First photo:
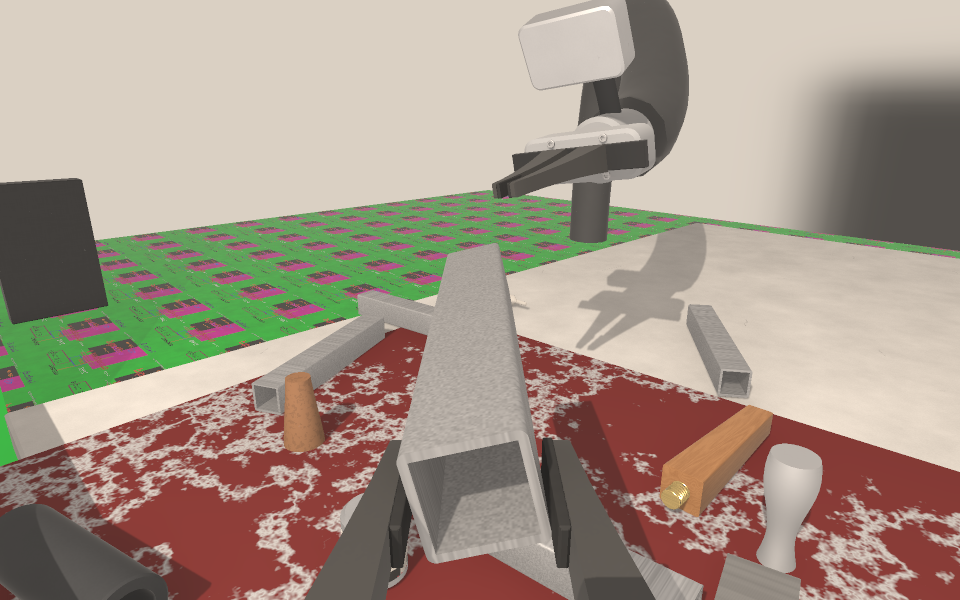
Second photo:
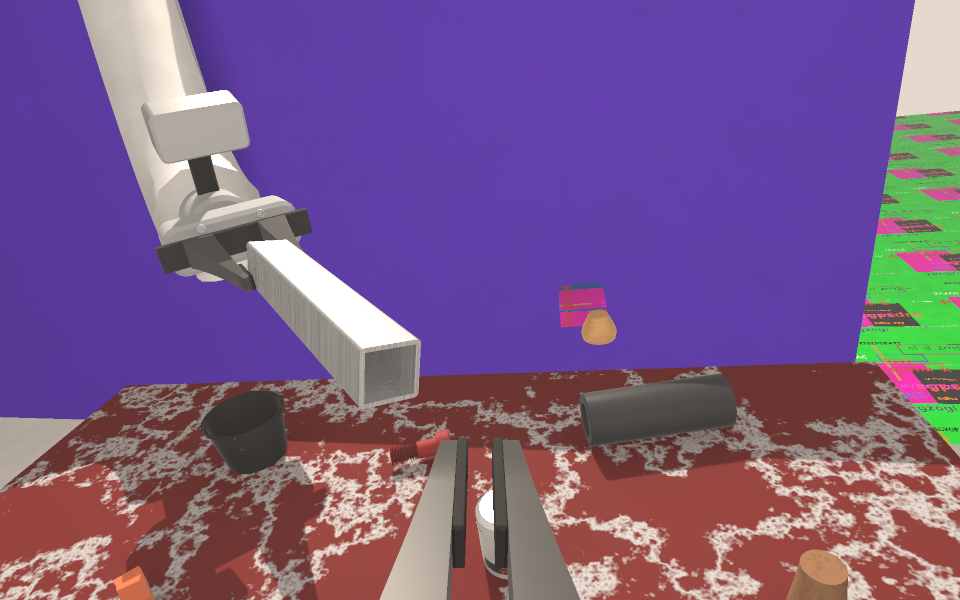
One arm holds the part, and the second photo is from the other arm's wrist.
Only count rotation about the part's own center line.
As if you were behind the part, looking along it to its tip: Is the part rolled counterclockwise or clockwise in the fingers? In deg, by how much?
counterclockwise, 13 deg
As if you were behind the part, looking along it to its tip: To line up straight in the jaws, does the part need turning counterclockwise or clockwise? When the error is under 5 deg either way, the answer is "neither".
clockwise
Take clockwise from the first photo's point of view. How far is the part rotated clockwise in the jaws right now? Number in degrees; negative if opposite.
-13
